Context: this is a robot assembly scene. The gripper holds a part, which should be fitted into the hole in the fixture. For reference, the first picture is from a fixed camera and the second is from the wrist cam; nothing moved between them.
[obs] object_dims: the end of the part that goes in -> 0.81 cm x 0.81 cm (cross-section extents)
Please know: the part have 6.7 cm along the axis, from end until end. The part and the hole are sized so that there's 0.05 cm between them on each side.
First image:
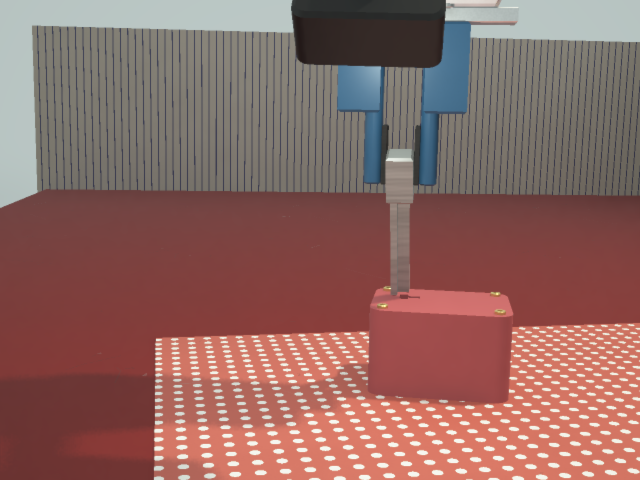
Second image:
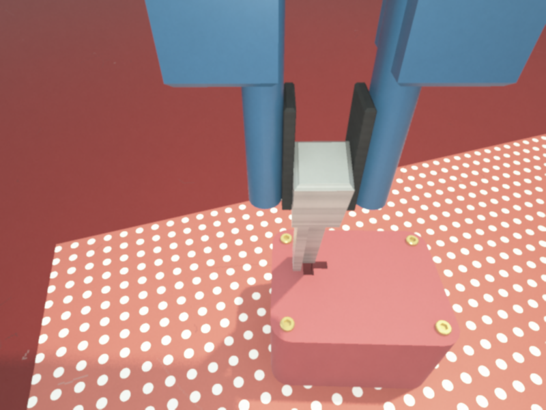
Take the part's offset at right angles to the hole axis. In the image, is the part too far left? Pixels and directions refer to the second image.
Yes
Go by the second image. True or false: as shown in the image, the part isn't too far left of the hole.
False
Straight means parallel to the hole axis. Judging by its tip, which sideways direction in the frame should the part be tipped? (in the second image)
Right
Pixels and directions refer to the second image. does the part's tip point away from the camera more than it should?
yes
